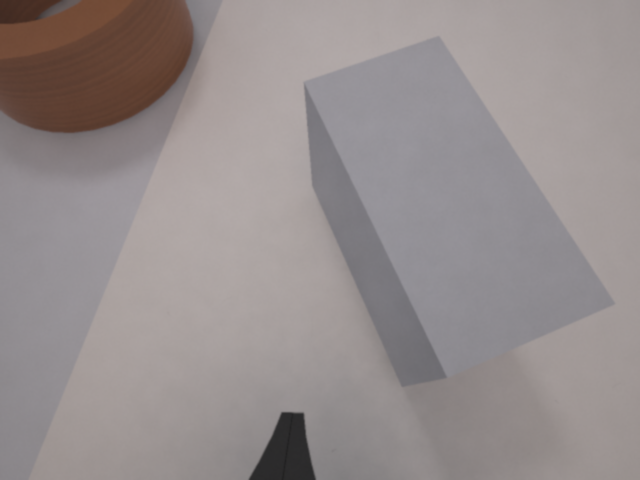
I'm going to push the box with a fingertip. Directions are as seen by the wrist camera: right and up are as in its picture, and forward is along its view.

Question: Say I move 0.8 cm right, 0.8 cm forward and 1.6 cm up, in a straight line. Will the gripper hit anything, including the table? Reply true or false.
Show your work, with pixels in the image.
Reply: Path of the gripper's tip: [293, 422] to [323, 356]
Height above the table: 4.6 cm to 4.4 cm
Nothing is in the way.
Answer: false
